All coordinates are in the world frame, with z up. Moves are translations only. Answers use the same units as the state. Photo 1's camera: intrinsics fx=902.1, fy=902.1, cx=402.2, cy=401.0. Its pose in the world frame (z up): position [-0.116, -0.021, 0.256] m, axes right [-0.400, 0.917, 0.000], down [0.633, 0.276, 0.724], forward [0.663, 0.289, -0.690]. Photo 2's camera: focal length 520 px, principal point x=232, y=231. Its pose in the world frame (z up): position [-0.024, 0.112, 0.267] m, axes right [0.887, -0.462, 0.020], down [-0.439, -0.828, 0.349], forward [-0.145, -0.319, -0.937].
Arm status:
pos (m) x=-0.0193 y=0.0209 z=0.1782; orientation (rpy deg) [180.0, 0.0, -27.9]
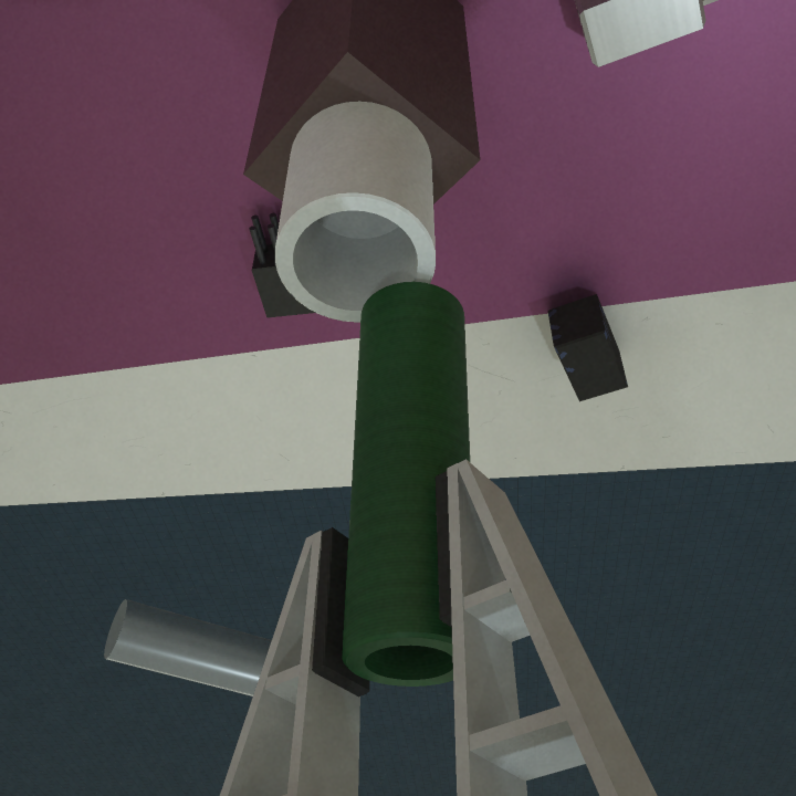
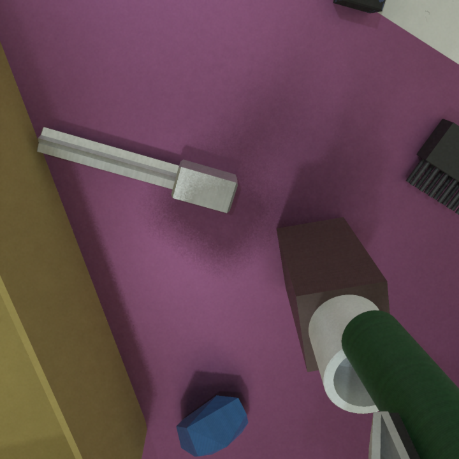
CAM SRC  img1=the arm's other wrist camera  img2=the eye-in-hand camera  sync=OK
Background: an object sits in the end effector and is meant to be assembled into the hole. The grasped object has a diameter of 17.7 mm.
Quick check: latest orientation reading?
[180.0, 0.0, -27.9]
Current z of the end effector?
0.1782 m
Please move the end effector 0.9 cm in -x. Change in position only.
x=-0.0090 y=0.0000 z=0.0000
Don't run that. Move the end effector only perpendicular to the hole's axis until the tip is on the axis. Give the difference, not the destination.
x=-0.0063 y=-0.0130 z=0.0000
